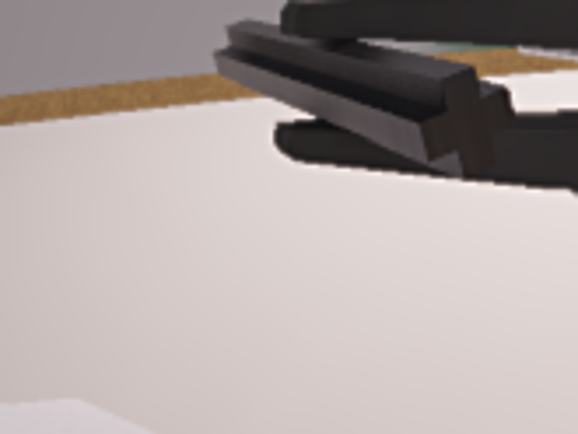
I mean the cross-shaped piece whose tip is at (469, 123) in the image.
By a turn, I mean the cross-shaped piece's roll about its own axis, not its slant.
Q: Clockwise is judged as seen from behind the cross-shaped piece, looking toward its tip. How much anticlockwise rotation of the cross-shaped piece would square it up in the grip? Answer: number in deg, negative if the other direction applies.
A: +20

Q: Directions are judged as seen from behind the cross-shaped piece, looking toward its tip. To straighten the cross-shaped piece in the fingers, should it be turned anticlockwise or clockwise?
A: anticlockwise

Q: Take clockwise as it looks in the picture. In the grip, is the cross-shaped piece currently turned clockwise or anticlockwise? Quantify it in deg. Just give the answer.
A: anticlockwise, 20°
